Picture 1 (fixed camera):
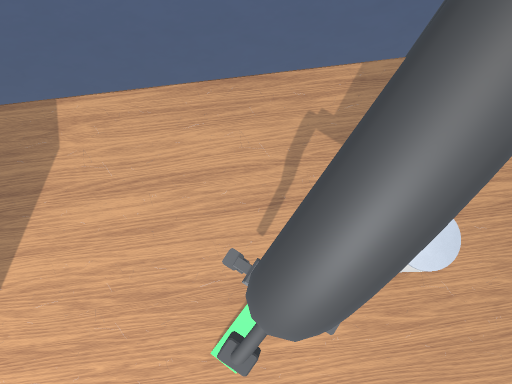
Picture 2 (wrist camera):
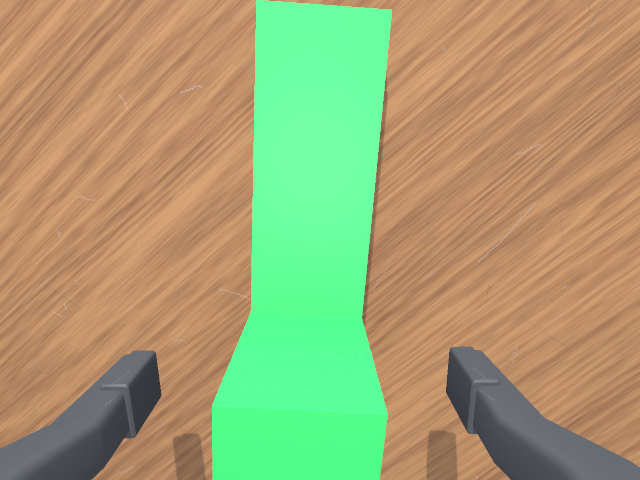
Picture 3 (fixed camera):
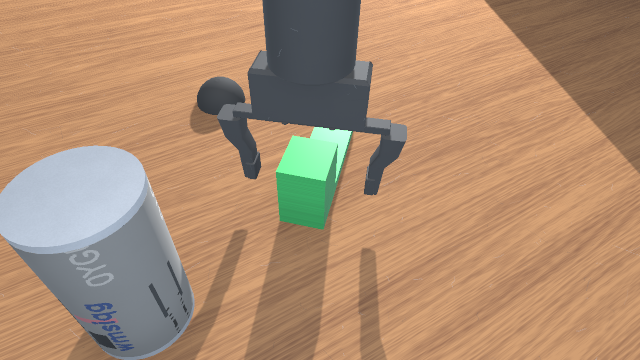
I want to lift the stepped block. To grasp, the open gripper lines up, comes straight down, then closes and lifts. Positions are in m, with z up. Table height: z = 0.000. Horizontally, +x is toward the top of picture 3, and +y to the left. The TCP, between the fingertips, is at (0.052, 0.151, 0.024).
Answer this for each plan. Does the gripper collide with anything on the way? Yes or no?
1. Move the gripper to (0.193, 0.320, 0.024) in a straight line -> Yes
